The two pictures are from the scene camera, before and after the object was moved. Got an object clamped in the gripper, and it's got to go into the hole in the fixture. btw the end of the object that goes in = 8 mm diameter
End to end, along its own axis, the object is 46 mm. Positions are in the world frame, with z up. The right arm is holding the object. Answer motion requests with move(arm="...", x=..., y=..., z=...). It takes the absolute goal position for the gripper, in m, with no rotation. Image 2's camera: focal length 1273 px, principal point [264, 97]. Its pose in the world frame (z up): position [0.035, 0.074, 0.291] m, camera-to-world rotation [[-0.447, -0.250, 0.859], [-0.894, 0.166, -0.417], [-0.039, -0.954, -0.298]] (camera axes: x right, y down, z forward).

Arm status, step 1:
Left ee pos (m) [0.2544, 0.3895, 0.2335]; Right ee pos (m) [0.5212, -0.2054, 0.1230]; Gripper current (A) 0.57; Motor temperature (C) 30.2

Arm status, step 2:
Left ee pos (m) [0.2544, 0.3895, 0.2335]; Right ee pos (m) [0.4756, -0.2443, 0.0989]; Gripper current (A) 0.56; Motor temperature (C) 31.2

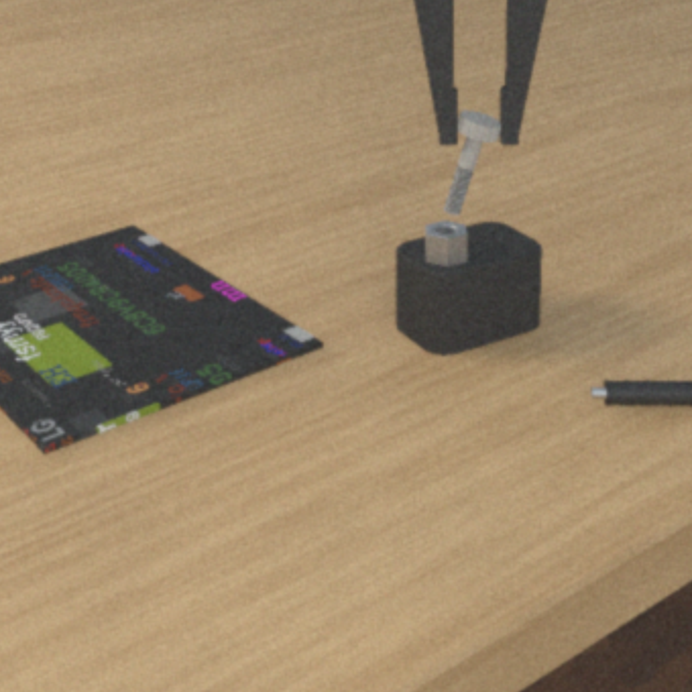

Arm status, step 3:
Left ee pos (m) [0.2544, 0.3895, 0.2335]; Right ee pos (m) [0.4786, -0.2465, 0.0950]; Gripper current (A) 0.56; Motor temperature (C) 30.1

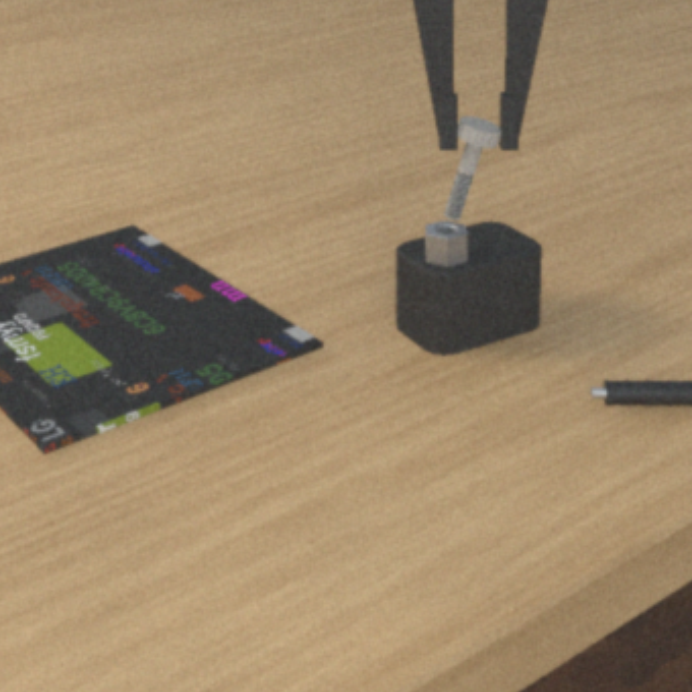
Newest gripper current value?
0.56 A
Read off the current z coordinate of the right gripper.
0.0950 m
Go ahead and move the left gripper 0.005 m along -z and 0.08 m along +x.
move(arm="left", x=0.3344, y=0.3895, z=0.2285)
